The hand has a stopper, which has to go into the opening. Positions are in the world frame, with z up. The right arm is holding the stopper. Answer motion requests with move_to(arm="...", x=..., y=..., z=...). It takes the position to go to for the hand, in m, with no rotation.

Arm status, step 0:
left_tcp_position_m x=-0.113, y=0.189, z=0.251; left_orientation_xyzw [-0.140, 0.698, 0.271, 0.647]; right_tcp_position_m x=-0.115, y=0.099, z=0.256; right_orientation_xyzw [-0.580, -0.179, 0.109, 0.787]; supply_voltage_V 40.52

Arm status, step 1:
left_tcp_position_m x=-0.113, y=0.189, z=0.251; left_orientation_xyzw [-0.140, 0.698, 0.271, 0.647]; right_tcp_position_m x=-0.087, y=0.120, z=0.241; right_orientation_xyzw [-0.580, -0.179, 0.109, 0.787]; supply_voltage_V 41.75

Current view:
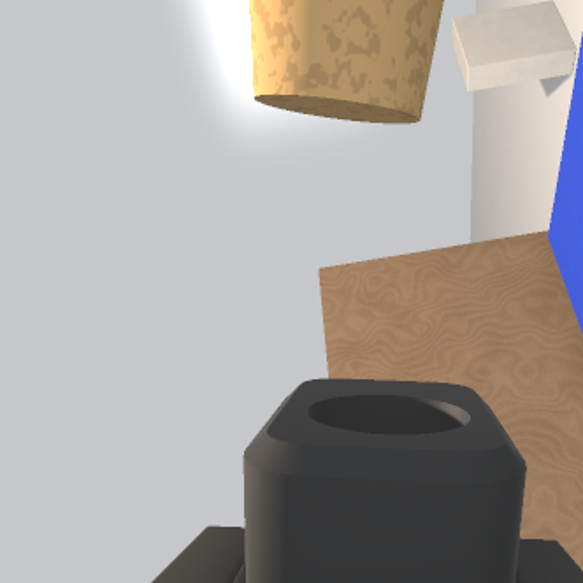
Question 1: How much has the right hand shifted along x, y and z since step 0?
x=0.028, y=0.021, z=-0.015
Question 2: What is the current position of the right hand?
x=-0.087, y=0.120, z=0.241
